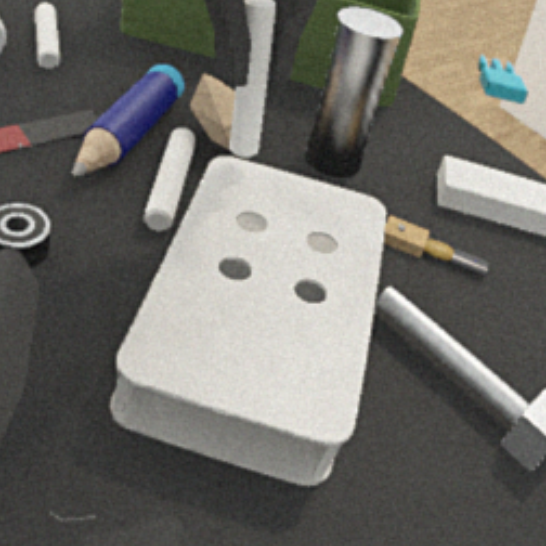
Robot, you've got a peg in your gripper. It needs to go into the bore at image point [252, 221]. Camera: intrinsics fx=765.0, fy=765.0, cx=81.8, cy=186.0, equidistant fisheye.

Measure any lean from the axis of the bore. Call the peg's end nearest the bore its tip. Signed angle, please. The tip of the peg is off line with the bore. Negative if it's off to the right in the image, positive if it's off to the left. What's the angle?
-5°

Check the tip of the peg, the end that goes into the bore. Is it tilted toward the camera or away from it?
Toward the camera

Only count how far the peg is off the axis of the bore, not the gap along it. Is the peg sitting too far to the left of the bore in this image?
Yes

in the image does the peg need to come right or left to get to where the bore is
right

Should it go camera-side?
Yes.

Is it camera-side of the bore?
No.
